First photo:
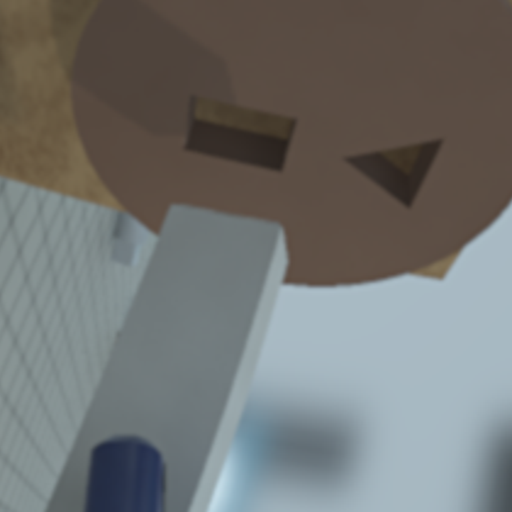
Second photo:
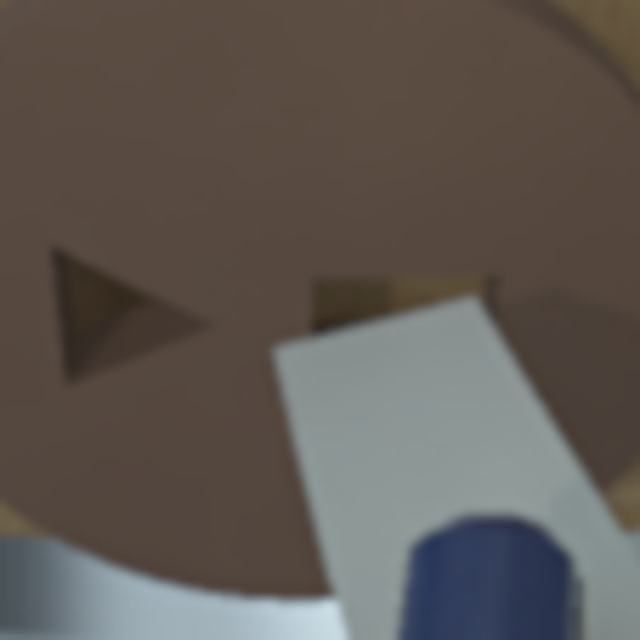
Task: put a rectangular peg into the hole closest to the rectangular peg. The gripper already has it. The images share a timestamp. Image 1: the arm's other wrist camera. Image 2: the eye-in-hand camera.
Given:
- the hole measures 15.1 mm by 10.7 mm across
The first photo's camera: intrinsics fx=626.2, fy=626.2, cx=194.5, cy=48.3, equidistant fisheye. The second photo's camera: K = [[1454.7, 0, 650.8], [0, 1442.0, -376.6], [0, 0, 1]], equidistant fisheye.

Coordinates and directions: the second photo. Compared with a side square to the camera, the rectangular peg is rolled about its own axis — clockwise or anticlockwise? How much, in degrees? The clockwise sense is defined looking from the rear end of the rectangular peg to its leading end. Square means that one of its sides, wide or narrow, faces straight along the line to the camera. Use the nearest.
Clockwise, 4.4°
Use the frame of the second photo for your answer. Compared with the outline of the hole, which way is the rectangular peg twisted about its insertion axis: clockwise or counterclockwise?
It's twisted counterclockwise.
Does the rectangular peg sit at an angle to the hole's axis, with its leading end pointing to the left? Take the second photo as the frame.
Yes
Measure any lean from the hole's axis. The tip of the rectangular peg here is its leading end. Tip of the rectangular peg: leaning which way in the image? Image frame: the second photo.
Left
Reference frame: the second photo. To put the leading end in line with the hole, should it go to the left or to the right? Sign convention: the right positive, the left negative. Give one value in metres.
0.0017
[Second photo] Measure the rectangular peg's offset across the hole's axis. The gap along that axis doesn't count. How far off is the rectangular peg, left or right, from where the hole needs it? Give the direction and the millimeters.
1.7 mm left
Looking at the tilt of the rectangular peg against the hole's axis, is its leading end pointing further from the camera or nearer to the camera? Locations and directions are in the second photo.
Further
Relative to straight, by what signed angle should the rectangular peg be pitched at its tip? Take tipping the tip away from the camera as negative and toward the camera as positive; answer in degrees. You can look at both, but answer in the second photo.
+13.5°
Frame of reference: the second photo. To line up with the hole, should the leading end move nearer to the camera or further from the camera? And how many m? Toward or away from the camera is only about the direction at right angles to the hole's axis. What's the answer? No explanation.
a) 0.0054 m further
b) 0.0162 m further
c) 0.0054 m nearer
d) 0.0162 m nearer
a
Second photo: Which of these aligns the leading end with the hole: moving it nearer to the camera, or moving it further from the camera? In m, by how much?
Further, 0.0054 m
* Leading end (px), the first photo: (232, 229)
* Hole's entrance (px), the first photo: (237, 135)
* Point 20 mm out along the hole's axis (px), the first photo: (209, 242)
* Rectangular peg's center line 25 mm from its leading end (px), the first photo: (170, 404)
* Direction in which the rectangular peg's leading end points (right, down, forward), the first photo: [0.32, -0.71, 0.63]
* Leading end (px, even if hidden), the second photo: (390, 378)
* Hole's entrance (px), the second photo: (405, 327)
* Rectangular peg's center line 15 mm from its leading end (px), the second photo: (430, 476)
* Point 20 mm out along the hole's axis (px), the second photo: (432, 492)
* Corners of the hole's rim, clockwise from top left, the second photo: (312, 276), (500, 275), (493, 374), (312, 376)
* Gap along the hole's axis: 0.0128 m
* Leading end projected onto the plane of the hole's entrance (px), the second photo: (377, 278)
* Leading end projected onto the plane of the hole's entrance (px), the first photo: (248, 163)
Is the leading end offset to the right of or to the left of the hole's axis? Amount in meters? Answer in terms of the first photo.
Right, 0.0025 m
